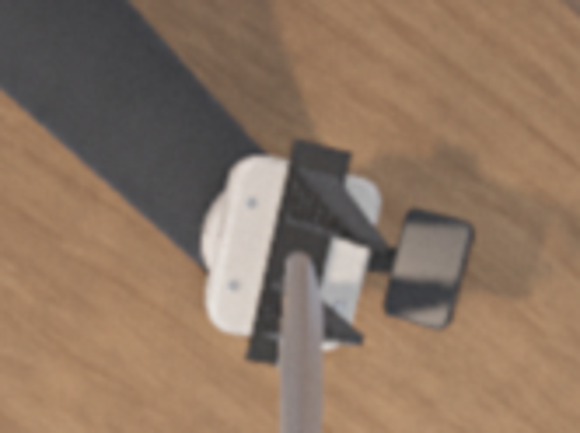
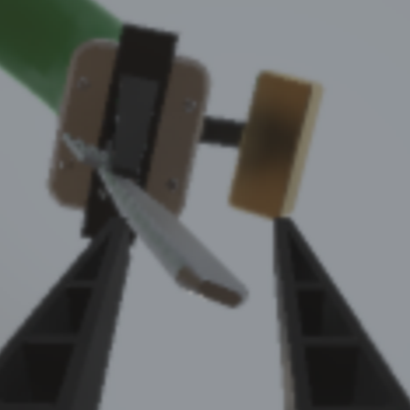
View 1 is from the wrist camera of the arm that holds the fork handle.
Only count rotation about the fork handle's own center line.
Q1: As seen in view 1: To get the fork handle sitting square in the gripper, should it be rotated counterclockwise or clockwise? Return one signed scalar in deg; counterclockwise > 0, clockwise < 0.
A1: -16

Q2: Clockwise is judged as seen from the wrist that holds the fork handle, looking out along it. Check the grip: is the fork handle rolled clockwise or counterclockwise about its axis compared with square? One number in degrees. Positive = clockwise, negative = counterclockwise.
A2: -16

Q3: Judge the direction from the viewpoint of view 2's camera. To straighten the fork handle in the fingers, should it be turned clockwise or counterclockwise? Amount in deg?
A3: 16° counterclockwise

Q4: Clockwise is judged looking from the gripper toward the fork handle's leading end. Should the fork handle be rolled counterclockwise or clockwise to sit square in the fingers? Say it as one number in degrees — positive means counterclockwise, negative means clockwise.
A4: -16
